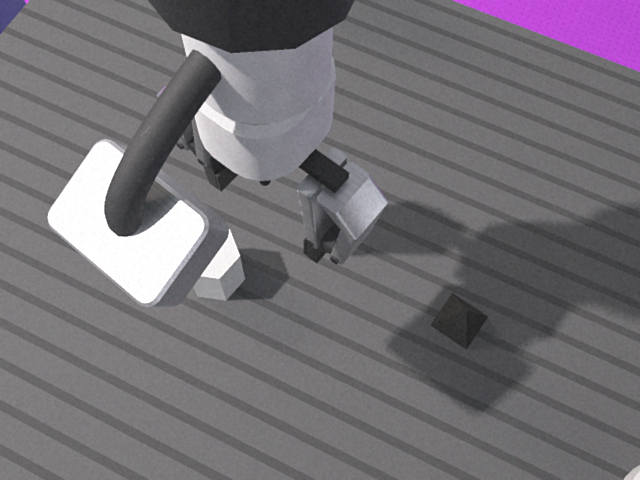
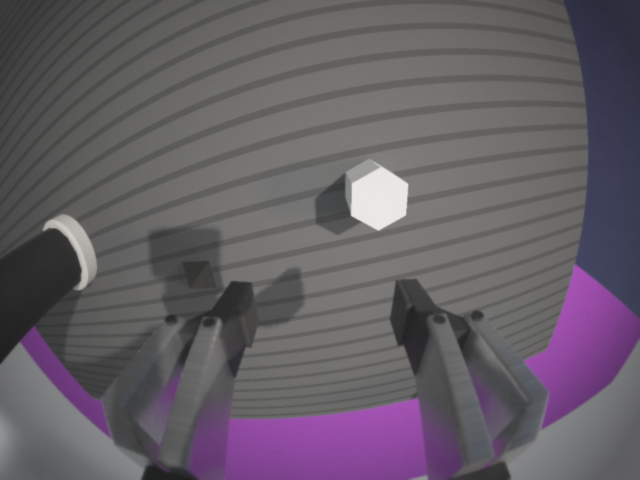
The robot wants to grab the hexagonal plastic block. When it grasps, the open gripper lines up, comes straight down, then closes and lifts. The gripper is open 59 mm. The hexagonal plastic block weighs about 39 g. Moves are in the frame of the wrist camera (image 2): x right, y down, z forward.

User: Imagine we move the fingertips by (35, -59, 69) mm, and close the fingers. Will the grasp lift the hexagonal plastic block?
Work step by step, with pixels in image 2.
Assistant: Open fingertips: (330, 192) and (413, 193)
Their height above the table: 18 mm
Way in: clear.
The fingers overlap it by 24 mm from their tips.
Width at the pads: 33 mm
Once gripped, the pads press on it head-on.
Weight: about 39 g
Center of mass: (373, 191), 2 mm horizontally from the middle of where it's gripped
The pads can hold that.
Answer: Yes.

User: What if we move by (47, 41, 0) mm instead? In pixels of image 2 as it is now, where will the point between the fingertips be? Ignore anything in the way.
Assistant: (420, 380)

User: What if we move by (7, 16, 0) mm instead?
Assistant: (339, 338)
